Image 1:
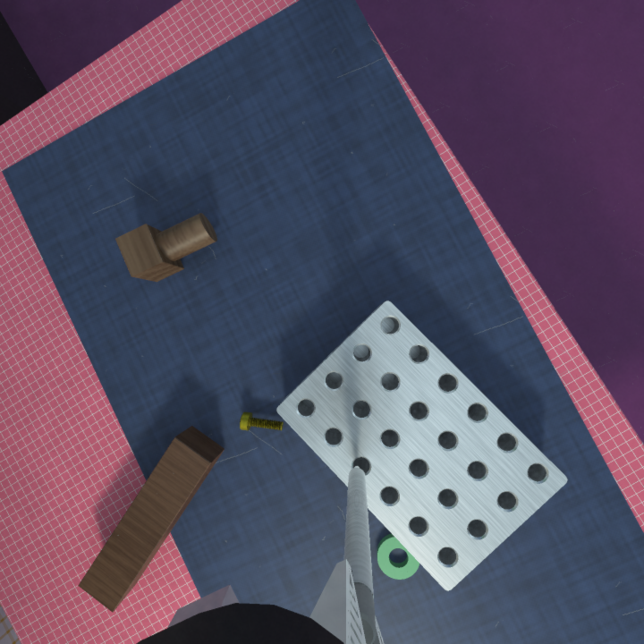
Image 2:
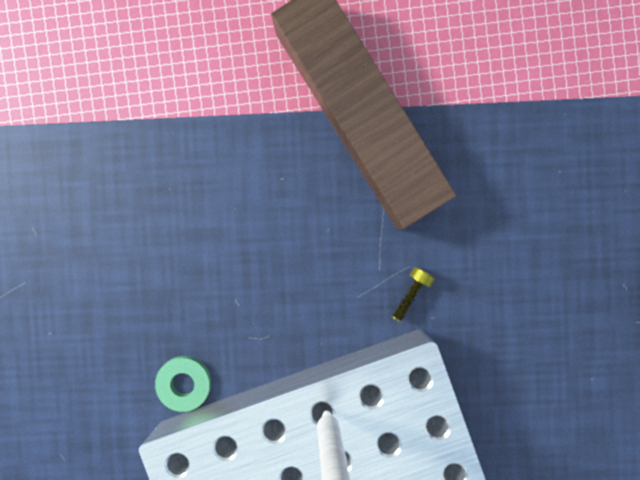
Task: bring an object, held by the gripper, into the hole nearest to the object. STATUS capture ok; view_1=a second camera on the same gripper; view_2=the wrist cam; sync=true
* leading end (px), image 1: (356, 465)
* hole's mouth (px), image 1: (361, 466)
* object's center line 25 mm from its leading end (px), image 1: (356, 479)
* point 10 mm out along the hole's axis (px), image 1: (361, 472)
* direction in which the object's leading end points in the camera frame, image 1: [0.09, 0.08, 0.99]
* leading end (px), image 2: (326, 410)
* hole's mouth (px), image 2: (322, 413)
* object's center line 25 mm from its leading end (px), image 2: (329, 430)
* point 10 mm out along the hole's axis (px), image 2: (322, 421)
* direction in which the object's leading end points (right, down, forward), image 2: [-0.05, -0.04, 1.00]
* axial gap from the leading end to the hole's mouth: 1.3 mm
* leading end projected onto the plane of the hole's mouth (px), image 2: (326, 409)
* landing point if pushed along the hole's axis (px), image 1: (356, 465)
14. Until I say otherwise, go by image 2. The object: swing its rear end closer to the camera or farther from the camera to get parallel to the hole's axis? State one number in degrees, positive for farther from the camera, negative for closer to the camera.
0
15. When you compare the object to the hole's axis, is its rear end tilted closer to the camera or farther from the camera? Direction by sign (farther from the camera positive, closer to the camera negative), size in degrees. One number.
0
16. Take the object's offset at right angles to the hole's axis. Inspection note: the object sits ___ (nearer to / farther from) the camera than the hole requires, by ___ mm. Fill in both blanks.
Nearer to, 2.8 mm
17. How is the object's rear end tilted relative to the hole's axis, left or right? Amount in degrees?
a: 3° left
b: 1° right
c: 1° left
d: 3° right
d
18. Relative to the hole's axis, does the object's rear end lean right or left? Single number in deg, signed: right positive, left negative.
3
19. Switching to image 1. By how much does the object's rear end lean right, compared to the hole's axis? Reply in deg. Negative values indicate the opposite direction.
-1
